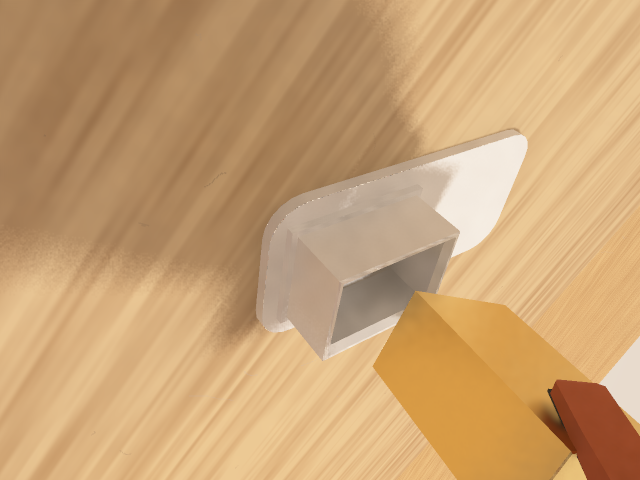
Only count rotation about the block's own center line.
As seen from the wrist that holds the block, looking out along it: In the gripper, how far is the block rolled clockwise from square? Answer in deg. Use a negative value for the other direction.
+19
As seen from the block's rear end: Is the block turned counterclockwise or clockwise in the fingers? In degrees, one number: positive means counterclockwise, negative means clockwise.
-19
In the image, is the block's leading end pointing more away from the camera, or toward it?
away
